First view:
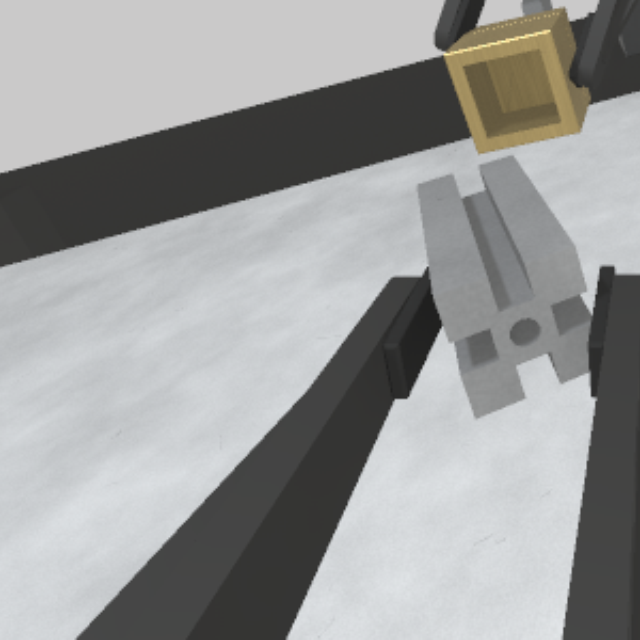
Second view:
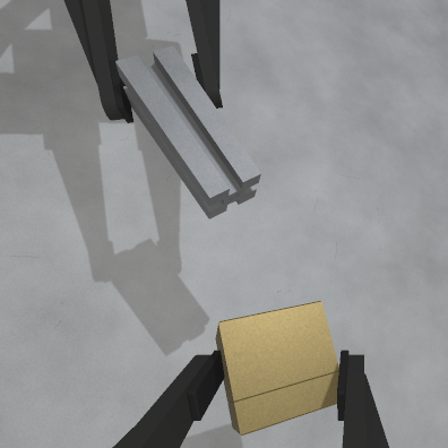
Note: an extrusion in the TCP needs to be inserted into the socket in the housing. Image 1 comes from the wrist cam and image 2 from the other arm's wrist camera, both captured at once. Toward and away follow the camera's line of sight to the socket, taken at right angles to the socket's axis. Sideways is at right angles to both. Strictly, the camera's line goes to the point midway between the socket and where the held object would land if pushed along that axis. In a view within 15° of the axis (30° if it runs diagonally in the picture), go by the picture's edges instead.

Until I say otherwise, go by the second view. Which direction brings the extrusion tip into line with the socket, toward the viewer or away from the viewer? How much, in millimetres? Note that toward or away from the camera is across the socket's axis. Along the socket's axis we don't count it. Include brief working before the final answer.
The second view: leading end at (234, 197), socket at (265, 320)
The first view: leading end at (479, 213), socket at (512, 94)
Let g be the gap along the axis, d the offset away from the second view's camera, and s the offset to the right in the second view
s ≈ -1.3 mm
In the second view it looks 46.3 mm out along the axis: 0.99 g - 0.15 d = 46.3
In the first view it looks 24.9 mm out along the axis: 0.38 g + 0.74 d + 0.55 s = 24.9
Solving: g = 48.3 mm, d = 9.8 mm
=> Toward, 9.8 mm

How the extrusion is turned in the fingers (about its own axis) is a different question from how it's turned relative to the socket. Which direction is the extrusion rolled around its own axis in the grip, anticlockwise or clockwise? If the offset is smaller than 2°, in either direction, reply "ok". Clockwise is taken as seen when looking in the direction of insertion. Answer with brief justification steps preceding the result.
Across its leading end, its midline runs from (209, 209) to (257, 185)
Square in the fingers, that would run from (210, 211) to (257, 183)
So it's rolled about 12° anticlockwise
=> Anticlockwise

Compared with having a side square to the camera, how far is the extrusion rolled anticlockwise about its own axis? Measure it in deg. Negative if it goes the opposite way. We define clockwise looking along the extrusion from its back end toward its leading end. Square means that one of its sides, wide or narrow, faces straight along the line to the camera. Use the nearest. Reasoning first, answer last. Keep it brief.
Across its leading end, its midline runs from (209, 209) to (257, 185)
Square to the camera, that would run from (210, 211) to (257, 183)
So it's rolled about 17° anticlockwise
=> 17

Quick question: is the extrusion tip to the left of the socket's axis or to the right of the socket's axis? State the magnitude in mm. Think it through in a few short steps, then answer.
Leading end at (234, 197), socket at (265, 320)
Gap along the axis ≈ 48.4 mm
Pushed straight in, it lands at (262, 325)
Its miss has a component of 4.1 px to the left
Scale that way ≈ 3.17 px/mm
Offset = 4.1 / 3.17 = 1.3 mm
=> Left, 1.3 mm

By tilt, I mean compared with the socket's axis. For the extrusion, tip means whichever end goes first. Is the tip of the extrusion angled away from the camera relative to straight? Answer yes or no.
yes

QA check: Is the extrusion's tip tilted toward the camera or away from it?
The tip is tilted 8° away from the camera.
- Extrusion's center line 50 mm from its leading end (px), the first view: (520, 319)
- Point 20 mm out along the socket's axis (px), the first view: (496, 121)
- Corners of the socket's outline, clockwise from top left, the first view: (462, 66), (539, 48), (561, 122), (487, 138)
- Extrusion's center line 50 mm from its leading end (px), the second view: (155, 83)
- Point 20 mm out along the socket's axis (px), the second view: (252, 261)
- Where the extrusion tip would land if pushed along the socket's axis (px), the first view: (522, 128)

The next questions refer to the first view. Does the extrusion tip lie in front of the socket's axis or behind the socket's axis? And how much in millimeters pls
Behind, 7.4 mm
